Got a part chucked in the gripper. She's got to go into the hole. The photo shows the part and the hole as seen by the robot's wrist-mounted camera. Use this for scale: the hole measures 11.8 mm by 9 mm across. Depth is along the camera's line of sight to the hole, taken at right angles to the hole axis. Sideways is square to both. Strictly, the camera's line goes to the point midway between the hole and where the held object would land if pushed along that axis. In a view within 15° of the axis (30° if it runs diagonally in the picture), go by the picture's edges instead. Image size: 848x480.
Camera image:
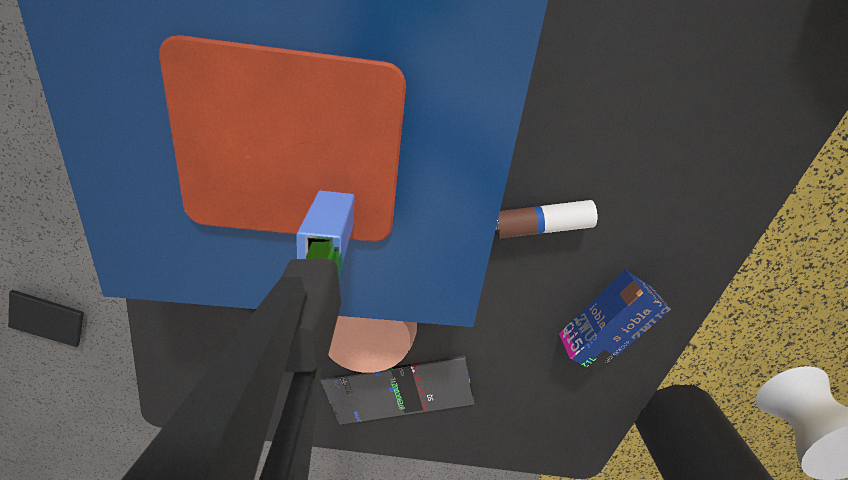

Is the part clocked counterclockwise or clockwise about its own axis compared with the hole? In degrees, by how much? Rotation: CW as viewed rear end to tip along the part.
counterclockwise, 7°

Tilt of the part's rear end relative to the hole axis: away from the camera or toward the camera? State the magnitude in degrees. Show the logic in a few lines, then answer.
If it were straight, the part would be seen about 33° from end-on
It's seen about 33° from end-on
Its rear end leans 33 - 33 = 0°
=> 0°
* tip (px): [324, 257]
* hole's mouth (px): [318, 254]
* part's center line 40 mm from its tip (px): [293, 343]
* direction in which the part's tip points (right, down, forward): [-0.02, -0.47, 0.88]
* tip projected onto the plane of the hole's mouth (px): [325, 255]
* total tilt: 0°
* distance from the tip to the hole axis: 2.3 mm
